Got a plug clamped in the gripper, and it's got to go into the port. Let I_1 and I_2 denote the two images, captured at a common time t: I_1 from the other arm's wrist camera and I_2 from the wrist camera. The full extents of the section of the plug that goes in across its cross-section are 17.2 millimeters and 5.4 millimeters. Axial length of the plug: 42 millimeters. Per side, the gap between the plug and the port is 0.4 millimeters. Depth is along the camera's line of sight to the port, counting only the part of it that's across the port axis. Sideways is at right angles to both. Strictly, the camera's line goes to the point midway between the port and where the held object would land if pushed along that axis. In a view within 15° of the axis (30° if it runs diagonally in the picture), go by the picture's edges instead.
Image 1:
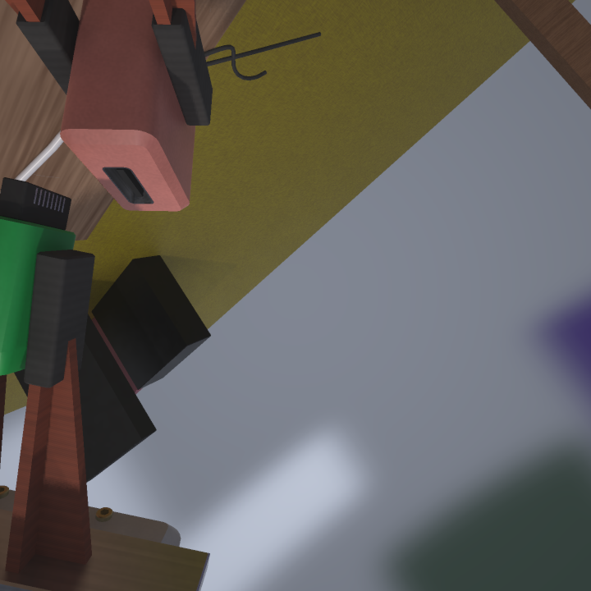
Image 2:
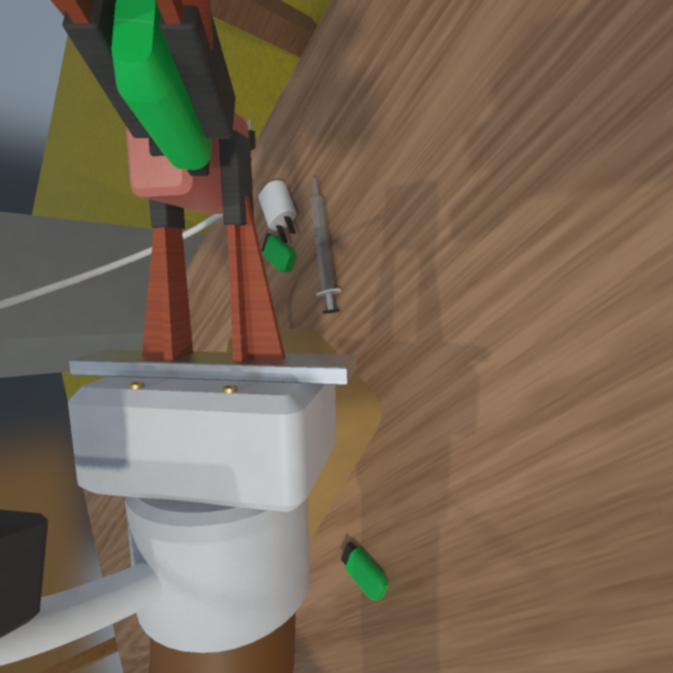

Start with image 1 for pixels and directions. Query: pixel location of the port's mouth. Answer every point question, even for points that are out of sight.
(130, 187)
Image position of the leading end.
(40, 188)
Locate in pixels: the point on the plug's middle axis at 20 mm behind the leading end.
(24, 273)
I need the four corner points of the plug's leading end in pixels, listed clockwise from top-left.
(1, 176), (26, 181), (72, 198), (52, 194)
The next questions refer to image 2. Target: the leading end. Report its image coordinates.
(201, 147)
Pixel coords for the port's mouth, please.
(158, 122)
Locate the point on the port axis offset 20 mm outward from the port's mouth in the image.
(112, 98)
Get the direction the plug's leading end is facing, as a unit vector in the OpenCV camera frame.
[0.01, 0.14, 0.99]
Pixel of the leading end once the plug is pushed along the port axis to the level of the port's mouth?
(211, 152)
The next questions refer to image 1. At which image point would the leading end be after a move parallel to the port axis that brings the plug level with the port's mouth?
(44, 165)
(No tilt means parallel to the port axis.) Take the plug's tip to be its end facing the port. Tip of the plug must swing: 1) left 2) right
1
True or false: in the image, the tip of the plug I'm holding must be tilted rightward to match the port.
False
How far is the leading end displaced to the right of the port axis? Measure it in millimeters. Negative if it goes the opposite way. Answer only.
-18.8
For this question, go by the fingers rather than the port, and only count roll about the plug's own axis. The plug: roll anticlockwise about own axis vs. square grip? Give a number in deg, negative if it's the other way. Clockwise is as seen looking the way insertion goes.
0
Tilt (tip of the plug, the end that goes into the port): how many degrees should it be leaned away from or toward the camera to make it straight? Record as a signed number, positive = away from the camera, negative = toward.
19°
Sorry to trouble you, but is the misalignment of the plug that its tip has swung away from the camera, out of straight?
No
